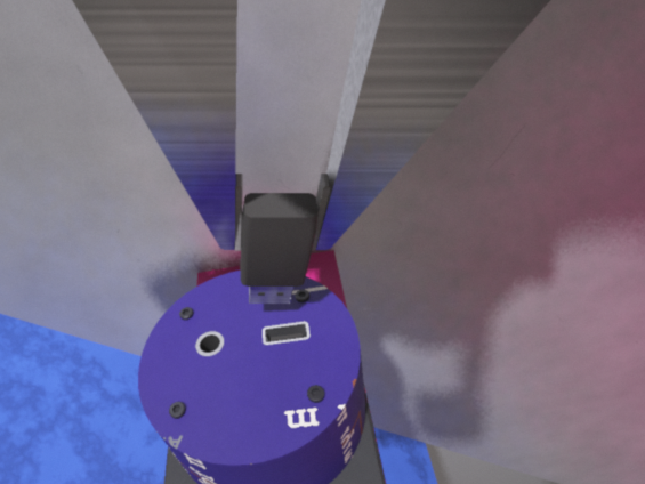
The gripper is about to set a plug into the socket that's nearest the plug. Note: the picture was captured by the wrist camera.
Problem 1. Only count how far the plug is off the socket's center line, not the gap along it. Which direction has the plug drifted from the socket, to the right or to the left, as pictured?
It has drifted to the left.

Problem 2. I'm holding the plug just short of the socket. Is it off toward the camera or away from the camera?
It's off away from the camera.

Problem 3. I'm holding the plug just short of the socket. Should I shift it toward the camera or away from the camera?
I should shift it toward the camera.

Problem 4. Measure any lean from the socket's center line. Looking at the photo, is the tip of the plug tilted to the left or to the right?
To the left.

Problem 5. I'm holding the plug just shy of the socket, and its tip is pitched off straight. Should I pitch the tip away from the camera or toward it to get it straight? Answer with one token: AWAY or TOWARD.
TOWARD

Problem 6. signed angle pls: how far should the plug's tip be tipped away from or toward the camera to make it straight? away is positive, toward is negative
-12°
